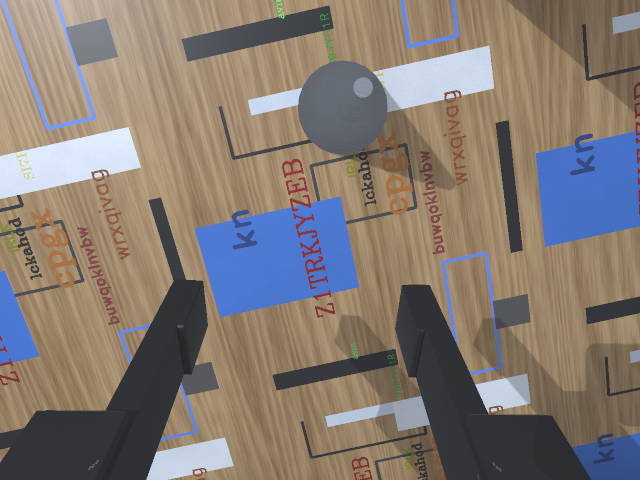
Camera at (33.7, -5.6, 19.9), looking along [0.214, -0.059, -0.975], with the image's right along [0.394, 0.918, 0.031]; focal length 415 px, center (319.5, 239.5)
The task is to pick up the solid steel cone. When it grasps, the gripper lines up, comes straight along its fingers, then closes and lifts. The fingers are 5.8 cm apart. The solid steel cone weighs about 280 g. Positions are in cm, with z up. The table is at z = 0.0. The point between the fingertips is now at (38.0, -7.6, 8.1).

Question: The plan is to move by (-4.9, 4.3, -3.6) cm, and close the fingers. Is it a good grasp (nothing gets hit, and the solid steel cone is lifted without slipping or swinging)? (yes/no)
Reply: yes

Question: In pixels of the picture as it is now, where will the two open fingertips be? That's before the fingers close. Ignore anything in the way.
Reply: (277, 99) and (439, 105)

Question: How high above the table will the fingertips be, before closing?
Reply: 4.5 cm
